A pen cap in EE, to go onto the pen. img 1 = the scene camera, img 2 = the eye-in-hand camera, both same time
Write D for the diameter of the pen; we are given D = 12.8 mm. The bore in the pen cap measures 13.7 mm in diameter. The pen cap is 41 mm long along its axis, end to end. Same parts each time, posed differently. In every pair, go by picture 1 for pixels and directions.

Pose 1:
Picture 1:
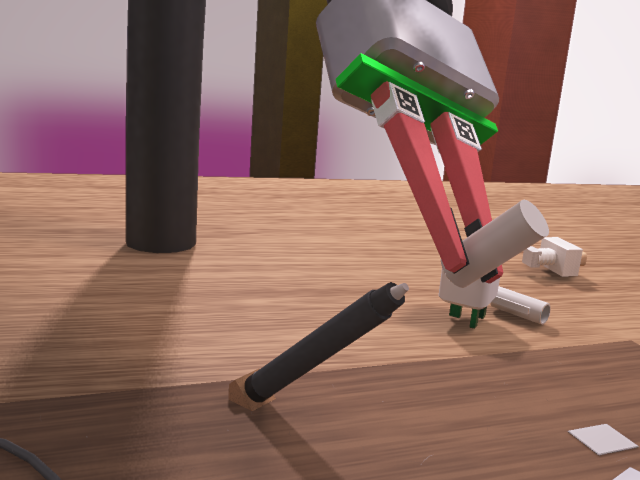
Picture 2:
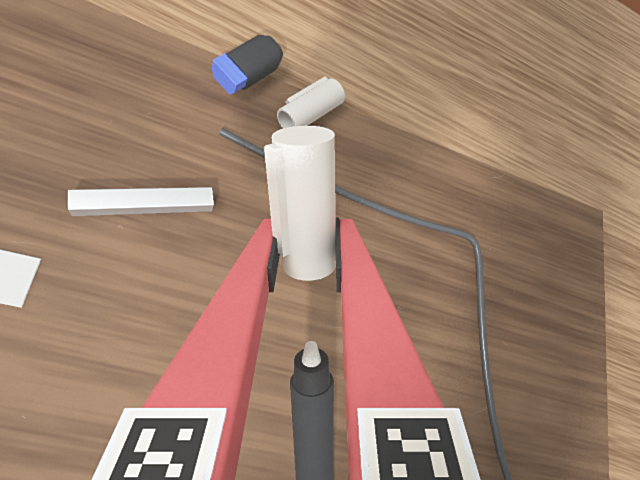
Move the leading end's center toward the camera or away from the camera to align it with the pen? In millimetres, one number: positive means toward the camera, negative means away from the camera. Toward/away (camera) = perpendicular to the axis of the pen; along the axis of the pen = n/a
-3.6

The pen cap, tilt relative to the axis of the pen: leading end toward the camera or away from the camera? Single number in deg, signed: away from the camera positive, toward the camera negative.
-1

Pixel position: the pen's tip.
(405, 286)

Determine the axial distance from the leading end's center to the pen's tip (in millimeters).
26.7

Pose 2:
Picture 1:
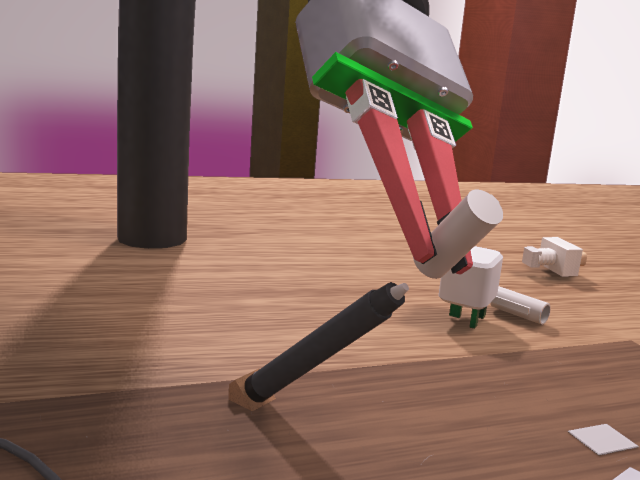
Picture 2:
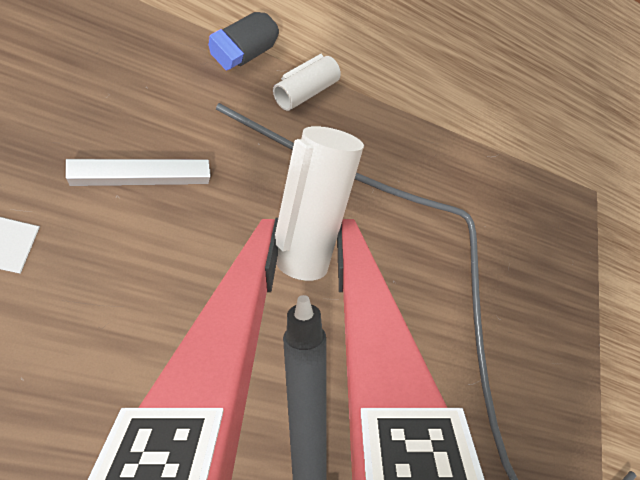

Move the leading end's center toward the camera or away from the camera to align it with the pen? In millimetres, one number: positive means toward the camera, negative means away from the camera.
1.8

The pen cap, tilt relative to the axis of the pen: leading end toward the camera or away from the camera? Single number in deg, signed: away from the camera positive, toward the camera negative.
11

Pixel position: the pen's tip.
(405, 286)

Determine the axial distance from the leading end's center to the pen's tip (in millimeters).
15.8

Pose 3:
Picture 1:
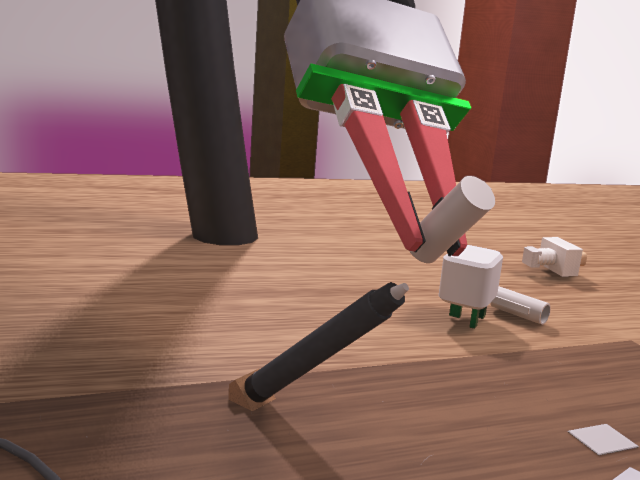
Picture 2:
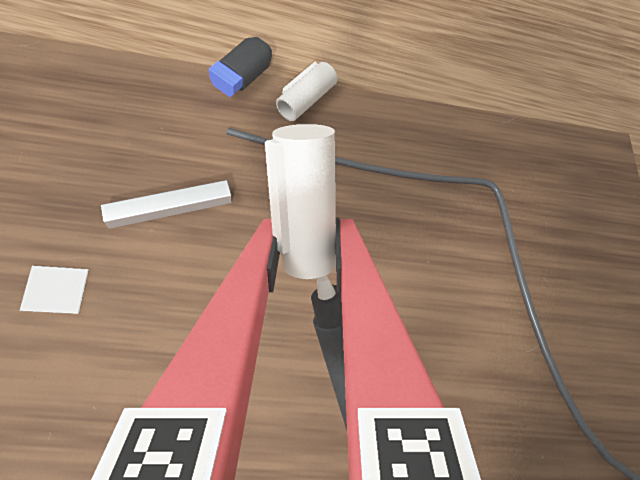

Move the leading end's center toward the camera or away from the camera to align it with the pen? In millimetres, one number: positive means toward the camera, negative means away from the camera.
7.6

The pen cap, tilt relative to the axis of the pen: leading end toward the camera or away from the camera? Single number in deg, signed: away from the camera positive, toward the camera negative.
10

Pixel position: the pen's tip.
(405, 286)

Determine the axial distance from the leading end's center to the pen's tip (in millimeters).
13.6

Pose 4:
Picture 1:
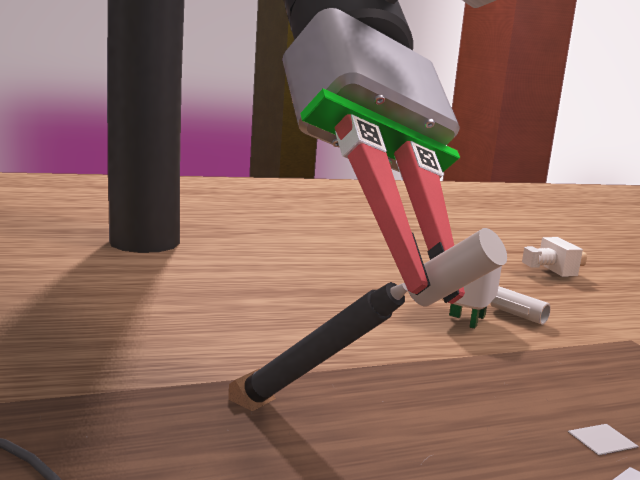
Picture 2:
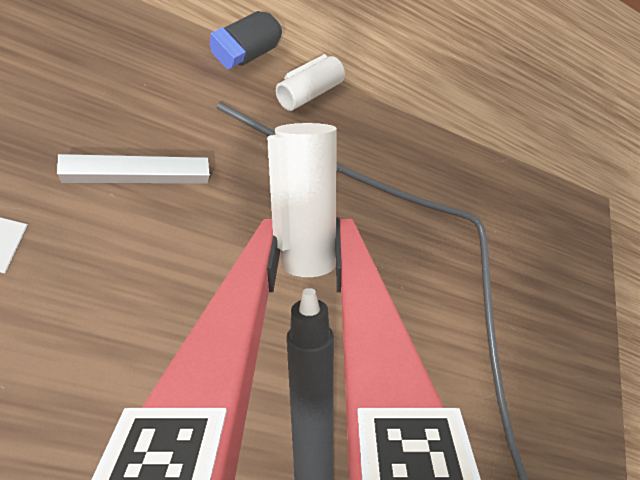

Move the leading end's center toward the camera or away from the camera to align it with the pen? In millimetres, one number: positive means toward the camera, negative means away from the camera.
-2.6

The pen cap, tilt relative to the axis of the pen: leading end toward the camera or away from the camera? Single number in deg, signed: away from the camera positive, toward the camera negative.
2

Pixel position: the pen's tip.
(405, 286)

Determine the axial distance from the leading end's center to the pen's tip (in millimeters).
6.5

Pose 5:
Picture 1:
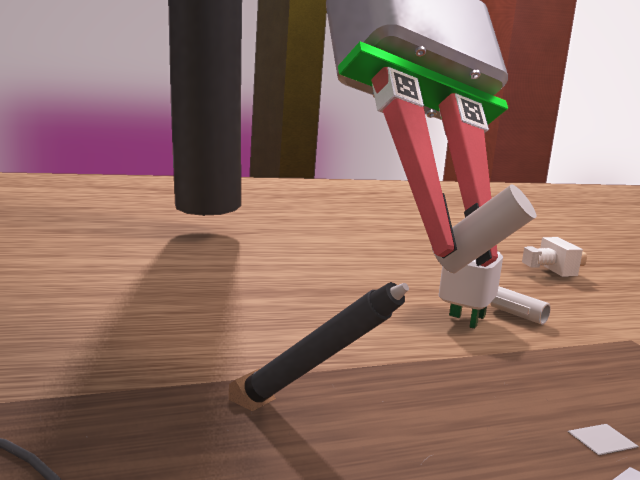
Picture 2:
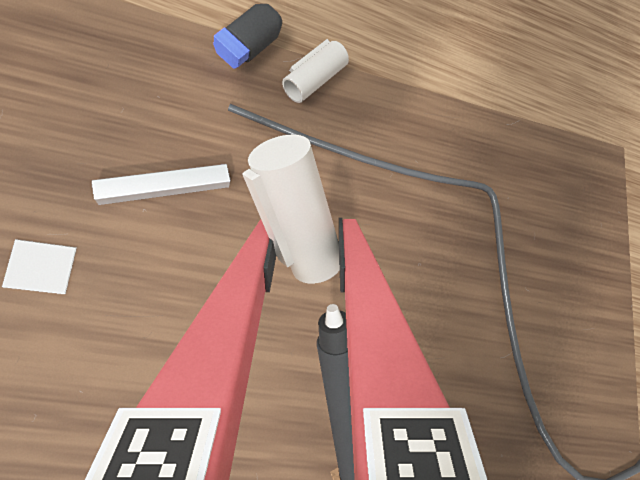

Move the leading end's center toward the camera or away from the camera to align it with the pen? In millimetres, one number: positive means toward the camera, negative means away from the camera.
3.6

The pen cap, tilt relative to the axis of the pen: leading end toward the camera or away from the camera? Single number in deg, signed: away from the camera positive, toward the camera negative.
-9

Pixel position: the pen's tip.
(405, 286)

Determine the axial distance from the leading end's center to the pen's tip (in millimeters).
22.1

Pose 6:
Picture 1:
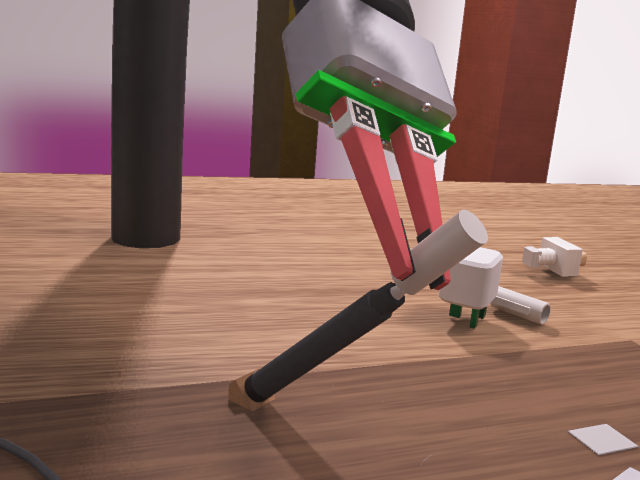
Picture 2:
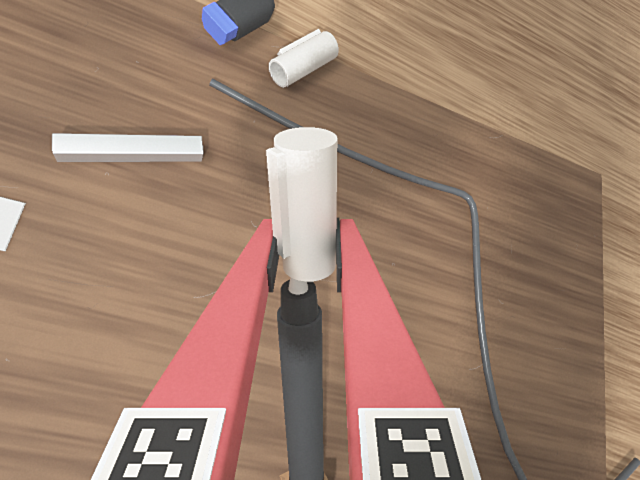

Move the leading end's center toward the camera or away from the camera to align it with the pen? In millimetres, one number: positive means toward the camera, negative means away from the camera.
-2.5

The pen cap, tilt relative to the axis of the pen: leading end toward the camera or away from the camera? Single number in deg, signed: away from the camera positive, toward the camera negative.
-1

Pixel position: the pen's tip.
(405, 286)

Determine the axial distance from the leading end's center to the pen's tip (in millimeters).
3.2
